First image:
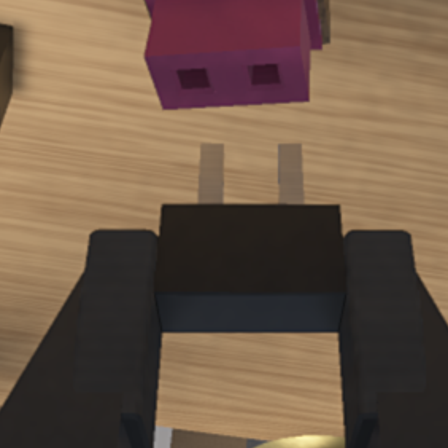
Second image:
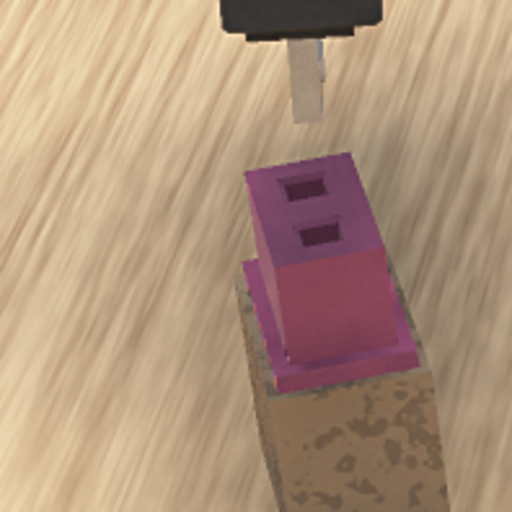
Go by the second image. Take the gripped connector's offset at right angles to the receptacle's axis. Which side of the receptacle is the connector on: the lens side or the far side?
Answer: the far side
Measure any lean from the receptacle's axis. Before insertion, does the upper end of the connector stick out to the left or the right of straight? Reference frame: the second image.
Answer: right
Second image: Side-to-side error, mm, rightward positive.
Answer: 2 mm
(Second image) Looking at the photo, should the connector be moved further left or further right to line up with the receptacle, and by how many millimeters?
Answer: Further left, 2 mm
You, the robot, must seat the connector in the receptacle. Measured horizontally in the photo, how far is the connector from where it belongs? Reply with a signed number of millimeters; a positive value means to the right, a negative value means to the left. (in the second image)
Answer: +2 mm
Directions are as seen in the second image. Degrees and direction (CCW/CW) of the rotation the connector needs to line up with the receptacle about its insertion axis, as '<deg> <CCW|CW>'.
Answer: 10 CCW
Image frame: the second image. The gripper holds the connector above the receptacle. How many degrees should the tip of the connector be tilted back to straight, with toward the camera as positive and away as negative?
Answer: -3°
